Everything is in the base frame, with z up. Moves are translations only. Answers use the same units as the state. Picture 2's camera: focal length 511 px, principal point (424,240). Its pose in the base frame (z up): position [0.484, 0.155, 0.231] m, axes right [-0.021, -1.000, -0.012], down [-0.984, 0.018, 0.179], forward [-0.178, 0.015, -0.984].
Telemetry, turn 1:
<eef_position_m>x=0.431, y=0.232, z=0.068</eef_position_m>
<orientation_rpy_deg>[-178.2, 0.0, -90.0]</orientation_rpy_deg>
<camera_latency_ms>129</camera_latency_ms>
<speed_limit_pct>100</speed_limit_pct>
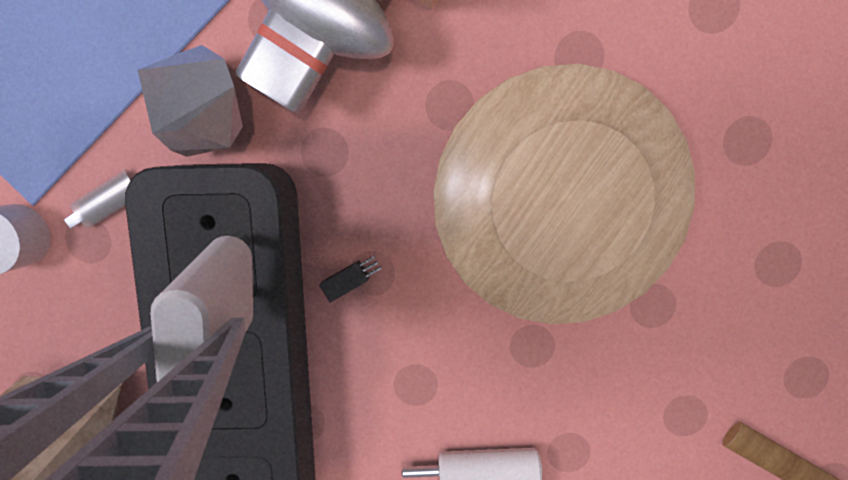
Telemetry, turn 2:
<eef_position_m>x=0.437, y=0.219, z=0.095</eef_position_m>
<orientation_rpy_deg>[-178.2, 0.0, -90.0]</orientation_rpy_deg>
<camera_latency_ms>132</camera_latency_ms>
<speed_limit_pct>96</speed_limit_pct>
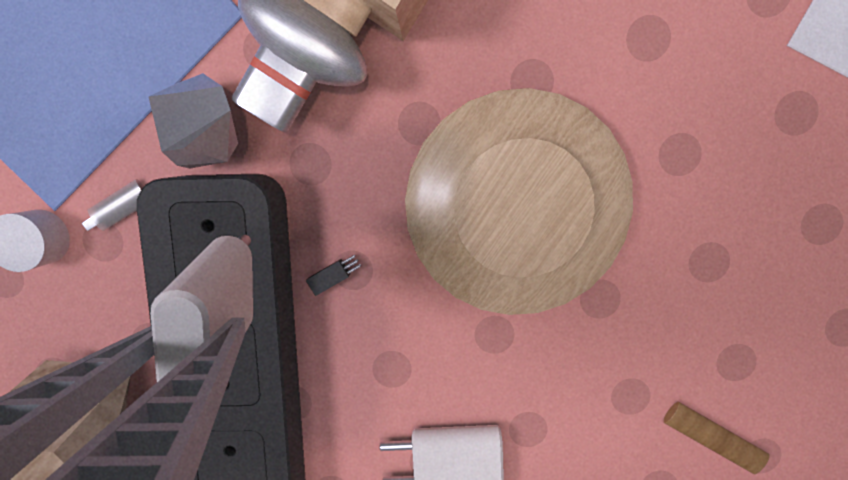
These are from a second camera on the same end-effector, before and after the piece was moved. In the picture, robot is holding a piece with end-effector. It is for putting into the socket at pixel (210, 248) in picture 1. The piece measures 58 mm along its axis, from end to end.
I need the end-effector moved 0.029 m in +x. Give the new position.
x=0.466, y=0.219, z=0.095
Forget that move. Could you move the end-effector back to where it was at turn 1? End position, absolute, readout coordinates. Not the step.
x=0.431, y=0.232, z=0.068
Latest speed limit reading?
96%
